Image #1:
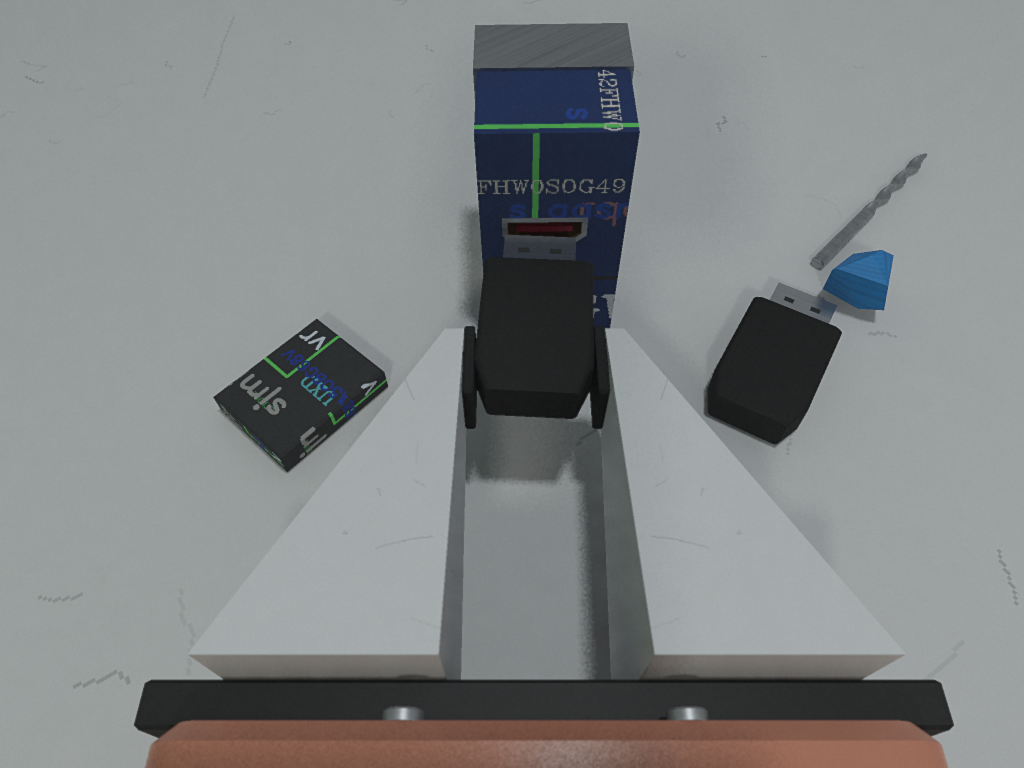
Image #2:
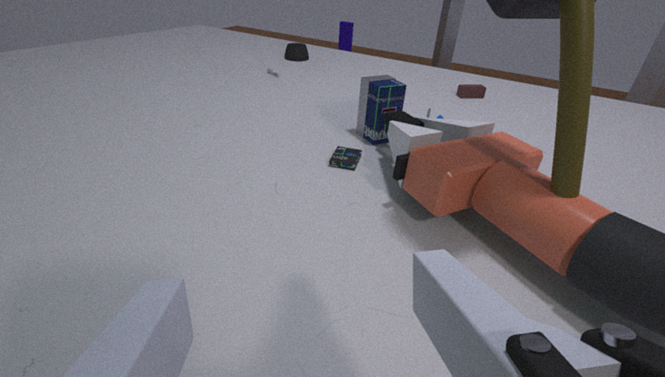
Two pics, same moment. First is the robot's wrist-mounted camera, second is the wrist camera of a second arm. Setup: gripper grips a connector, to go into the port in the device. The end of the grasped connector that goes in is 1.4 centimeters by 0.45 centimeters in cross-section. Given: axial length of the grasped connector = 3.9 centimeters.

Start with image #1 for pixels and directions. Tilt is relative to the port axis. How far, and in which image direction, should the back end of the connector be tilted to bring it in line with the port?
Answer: 3° to the right

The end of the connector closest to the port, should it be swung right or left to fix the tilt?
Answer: It should be swung left.

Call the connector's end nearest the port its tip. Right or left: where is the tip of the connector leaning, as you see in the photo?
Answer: right

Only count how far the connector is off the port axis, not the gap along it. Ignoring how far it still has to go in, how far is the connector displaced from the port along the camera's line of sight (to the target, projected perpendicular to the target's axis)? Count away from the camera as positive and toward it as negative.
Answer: +1.4 mm

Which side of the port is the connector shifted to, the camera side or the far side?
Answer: The far side, 1.4 mm.

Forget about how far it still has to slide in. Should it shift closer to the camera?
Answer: Yes

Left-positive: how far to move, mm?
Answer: -1.0 mm

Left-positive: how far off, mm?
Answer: 1.0 mm
